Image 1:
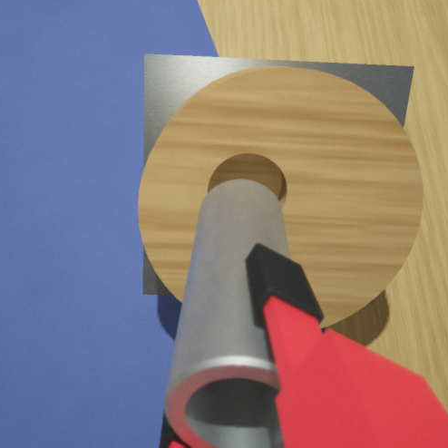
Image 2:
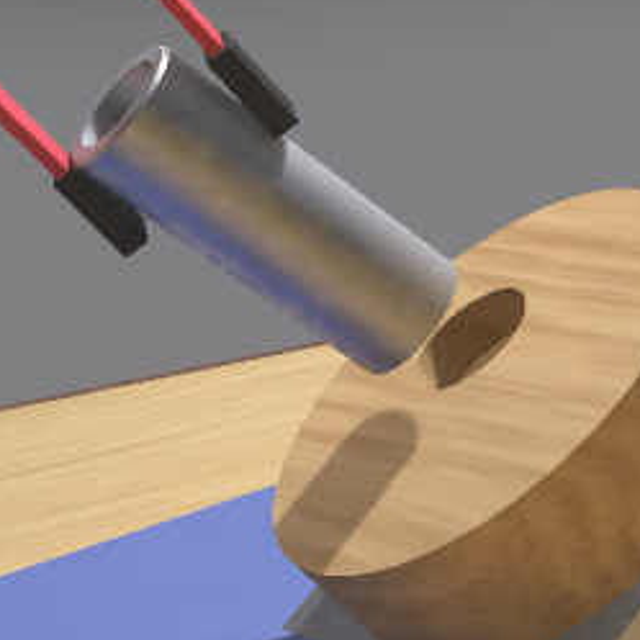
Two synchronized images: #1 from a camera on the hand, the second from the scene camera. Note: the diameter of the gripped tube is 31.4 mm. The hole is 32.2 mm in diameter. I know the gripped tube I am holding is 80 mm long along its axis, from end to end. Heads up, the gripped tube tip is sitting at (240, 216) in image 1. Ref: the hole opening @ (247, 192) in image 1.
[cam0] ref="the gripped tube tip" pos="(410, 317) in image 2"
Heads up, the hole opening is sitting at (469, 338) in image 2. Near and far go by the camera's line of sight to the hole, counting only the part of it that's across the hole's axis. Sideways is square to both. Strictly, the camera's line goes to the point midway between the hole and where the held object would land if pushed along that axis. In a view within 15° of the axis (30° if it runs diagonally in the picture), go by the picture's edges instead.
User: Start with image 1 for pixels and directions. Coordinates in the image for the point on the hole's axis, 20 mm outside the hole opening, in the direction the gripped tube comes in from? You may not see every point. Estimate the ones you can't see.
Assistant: (252, 209)
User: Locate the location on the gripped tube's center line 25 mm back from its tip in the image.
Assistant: (240, 255)
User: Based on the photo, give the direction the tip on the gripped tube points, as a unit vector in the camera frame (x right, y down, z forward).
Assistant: [0.08, -0.42, 0.91]
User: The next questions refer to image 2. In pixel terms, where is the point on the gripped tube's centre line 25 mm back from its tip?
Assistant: (324, 254)
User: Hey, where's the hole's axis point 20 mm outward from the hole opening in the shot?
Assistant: (414, 279)
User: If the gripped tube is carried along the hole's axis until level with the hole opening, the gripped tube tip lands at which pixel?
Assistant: (447, 356)
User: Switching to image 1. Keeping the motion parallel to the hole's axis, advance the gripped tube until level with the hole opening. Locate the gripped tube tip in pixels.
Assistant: (238, 205)
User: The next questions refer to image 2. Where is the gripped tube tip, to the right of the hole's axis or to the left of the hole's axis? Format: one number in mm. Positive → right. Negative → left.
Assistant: -6.5
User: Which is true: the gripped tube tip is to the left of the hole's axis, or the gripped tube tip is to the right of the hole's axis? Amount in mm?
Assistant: 6.5 mm left
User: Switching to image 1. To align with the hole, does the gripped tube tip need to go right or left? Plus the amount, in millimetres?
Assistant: 4.9 mm right
